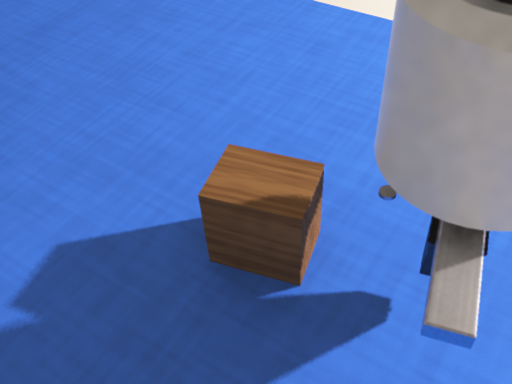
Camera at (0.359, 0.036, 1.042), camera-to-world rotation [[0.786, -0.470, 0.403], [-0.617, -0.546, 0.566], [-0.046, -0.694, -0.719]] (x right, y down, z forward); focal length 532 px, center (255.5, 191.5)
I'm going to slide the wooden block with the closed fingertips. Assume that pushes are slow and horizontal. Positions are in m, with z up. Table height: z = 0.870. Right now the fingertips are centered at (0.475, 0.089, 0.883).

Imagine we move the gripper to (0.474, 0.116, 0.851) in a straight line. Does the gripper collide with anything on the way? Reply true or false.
true
